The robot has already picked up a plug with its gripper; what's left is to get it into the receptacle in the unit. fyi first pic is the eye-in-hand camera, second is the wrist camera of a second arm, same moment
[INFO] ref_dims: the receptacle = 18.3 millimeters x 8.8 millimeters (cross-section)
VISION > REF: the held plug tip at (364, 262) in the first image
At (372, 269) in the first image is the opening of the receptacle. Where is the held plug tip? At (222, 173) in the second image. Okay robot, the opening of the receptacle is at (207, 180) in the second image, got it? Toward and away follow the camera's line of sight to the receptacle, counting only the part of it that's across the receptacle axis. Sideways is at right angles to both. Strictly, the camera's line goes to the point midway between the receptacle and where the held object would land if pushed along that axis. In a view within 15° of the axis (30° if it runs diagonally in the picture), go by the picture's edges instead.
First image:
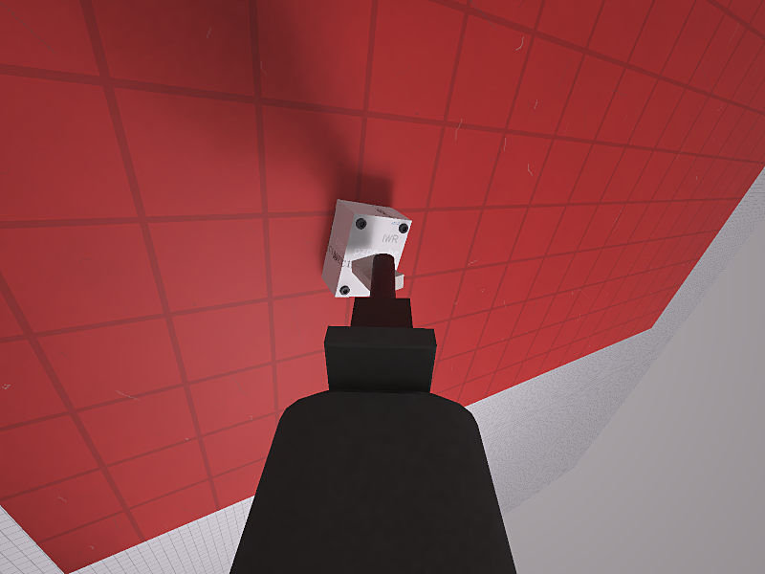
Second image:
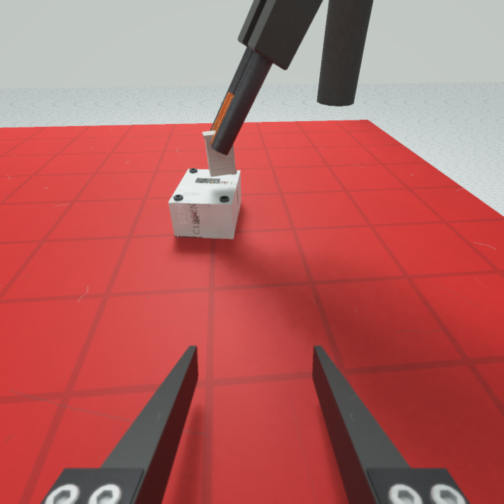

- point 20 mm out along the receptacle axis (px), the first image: (386, 284)
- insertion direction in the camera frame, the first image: [-0.47, -0.50, 0.73]
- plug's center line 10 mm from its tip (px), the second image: (221, 159)
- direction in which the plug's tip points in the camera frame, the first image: [-0.51, -0.51, 0.69]
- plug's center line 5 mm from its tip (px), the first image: (368, 266)
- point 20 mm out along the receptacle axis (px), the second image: (205, 154)
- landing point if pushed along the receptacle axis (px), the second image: (223, 186)
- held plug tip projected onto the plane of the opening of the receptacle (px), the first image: (357, 255)
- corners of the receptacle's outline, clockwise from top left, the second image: (196, 177), (220, 178), (218, 183), (194, 182)
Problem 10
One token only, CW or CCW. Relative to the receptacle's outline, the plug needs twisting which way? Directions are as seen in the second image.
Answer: CW
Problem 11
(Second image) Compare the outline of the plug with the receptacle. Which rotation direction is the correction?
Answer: Clockwise
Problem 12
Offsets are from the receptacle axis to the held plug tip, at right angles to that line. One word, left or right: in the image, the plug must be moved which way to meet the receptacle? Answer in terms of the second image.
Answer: left
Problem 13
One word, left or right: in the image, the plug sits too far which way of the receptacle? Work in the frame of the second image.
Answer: right
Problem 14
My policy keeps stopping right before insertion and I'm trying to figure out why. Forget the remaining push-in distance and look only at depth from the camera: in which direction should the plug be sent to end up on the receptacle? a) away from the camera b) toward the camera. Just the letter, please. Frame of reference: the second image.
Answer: a
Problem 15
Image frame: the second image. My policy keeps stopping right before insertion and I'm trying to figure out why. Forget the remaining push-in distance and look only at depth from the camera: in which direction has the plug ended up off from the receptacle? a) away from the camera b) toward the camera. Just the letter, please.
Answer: b
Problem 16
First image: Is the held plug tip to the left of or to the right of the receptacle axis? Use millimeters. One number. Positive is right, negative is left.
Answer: -0.7
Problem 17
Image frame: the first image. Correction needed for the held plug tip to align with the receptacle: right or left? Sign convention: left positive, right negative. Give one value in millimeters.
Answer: -0.7
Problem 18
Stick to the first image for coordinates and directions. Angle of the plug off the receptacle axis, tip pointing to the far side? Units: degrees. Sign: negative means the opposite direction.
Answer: -2.8
